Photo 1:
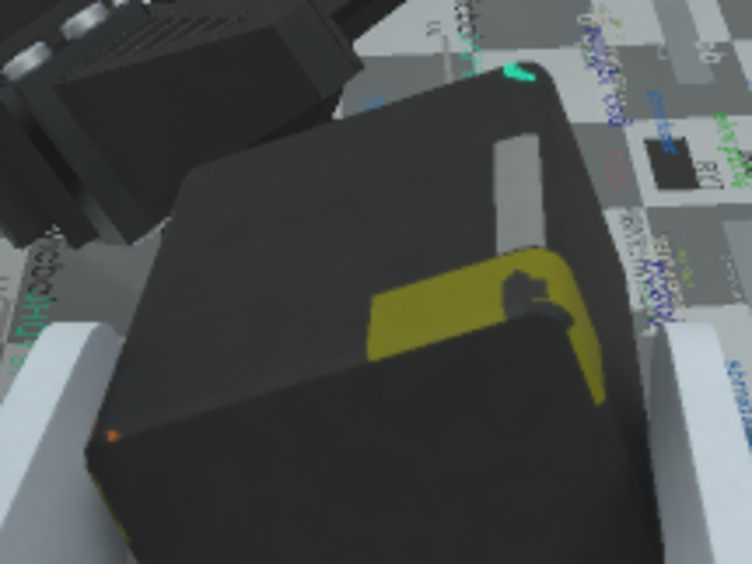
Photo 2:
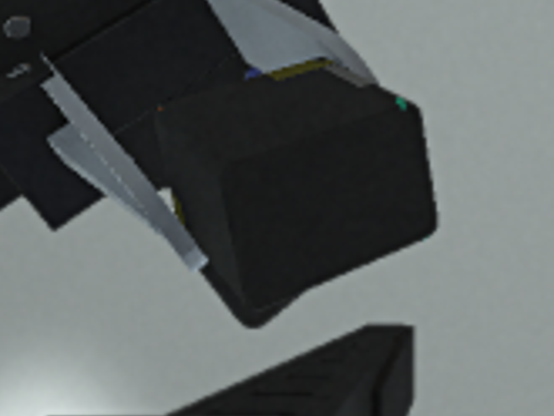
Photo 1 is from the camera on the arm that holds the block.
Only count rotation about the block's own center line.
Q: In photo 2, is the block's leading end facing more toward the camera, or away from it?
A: Toward
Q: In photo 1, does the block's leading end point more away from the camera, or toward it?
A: Away
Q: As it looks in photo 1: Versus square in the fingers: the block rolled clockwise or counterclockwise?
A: Counterclockwise
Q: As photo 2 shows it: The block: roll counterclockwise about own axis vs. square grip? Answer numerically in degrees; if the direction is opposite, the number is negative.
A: -20
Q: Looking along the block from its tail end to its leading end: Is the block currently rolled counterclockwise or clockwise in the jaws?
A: Counterclockwise
